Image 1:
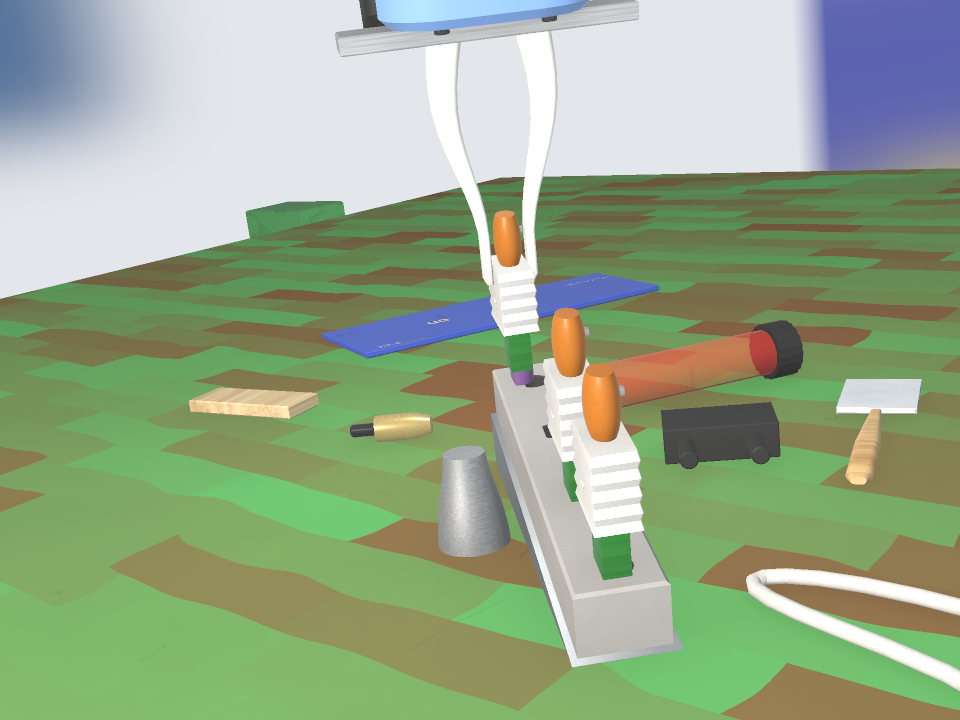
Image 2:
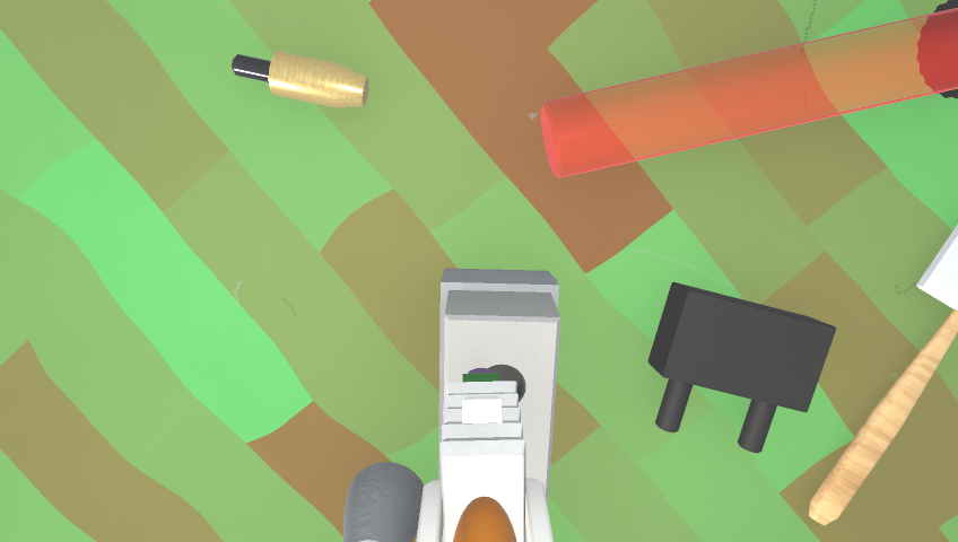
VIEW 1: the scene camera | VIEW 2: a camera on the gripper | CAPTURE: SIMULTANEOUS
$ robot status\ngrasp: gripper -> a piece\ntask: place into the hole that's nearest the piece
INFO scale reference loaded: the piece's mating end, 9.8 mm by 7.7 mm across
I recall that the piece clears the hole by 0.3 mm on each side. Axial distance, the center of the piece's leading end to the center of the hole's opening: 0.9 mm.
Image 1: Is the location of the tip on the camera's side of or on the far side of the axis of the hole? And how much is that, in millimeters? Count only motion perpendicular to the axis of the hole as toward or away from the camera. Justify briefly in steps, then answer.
Image 1: tip at [520, 380], hole at [533, 381]
Image 2: tip at [481, 386], hole at [501, 387]
Let g be the gap along the axis, d the offset away from image 1's camera, and s the offset to the right in image 1
s ≈ -4.6 mm
In image 1 it looks 0.8 mm out along the axis: 0.92 g + 0.39 d = 0.8
In image 2 it looks -0.5 mm out along the axis: 0.45 g - 0.86 d + 0.22 s = -0.5
Solving: g = 0.9 mm, d = -0.1 mm
Answer: Camera's side, 0.1 mm
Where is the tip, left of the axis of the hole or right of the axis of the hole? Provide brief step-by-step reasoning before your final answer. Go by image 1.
Tip at [520, 380], hole at [533, 381]
Gap along the axis ≈ 0.9 mm
Pushed straight in, it lands at [520, 382]
Its miss has a component of 12.7 px left
Scale that way ≈ 2.75 px/mm
Offset = 12.7 / 2.75 = 4.6 mm
Answer: Left
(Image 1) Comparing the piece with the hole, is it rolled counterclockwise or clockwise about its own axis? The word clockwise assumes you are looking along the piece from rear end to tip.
Counterclockwise
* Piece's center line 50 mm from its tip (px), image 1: [508, 248]
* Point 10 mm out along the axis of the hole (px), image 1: [531, 355]
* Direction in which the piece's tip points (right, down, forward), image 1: [0.10, 0.92, 0.38]
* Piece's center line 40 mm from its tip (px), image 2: [483, 502]
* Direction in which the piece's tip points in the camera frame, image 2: [-0.01, -0.27, 0.96]
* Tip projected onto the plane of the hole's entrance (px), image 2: [481, 384]
